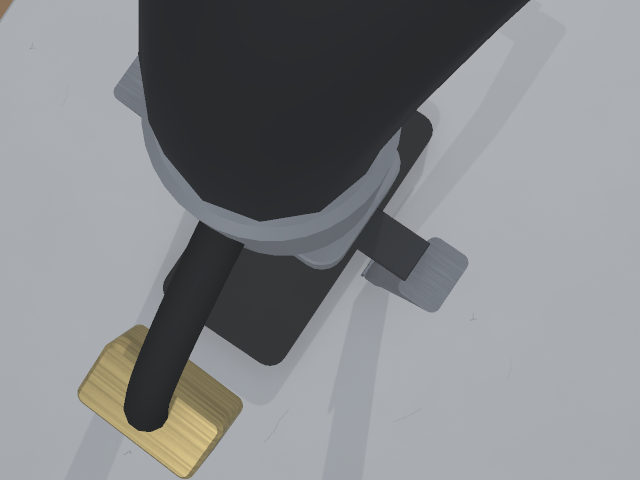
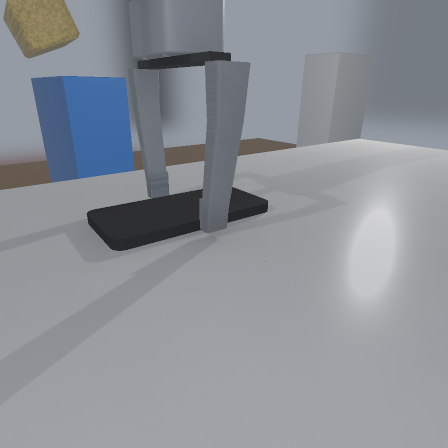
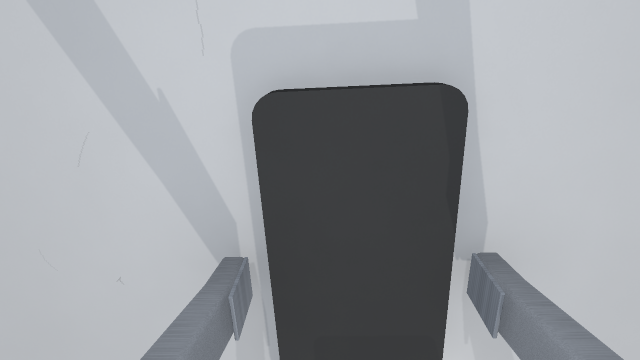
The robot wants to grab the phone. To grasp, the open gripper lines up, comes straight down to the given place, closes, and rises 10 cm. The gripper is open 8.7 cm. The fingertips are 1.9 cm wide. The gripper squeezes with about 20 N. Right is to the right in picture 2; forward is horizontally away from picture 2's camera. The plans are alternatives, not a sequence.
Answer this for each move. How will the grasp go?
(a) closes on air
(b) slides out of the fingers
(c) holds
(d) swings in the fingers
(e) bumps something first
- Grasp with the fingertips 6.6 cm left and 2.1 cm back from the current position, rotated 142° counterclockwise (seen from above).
b
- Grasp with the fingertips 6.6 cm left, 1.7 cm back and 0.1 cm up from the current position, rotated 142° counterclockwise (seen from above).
b
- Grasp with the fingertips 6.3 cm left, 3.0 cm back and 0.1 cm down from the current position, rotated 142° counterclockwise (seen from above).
b
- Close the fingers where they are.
c
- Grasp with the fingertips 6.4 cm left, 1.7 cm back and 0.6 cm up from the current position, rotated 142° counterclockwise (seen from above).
a
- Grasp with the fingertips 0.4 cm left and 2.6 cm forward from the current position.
e
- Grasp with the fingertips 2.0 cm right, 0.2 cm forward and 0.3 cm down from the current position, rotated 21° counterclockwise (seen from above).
e
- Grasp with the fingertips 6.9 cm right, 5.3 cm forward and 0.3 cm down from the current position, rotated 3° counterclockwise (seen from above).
a
